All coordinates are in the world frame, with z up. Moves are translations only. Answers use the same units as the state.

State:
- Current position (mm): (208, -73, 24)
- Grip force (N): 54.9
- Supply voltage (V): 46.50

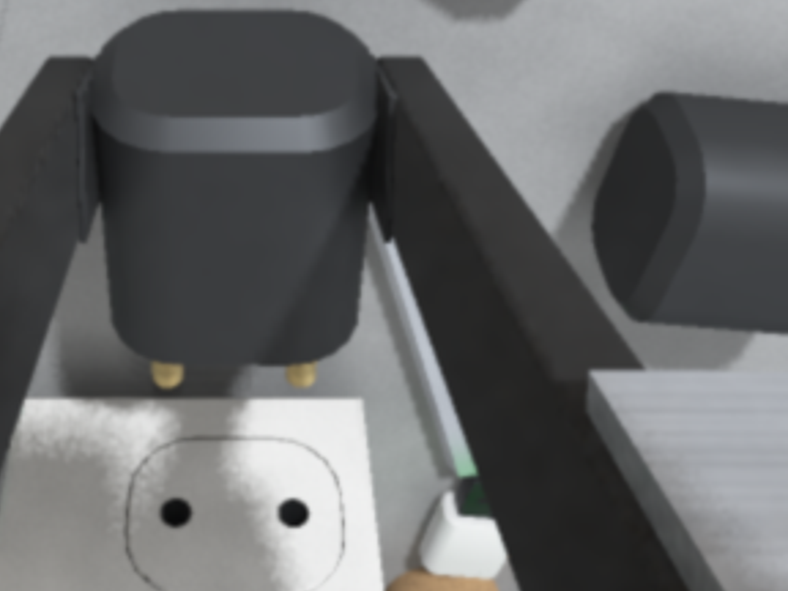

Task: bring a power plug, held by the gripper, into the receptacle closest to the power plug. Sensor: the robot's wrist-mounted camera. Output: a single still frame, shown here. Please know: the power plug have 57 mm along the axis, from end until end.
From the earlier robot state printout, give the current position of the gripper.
(208, -73, 24)

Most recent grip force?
54.9 N

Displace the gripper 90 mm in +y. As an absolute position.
(208, 17, 24)
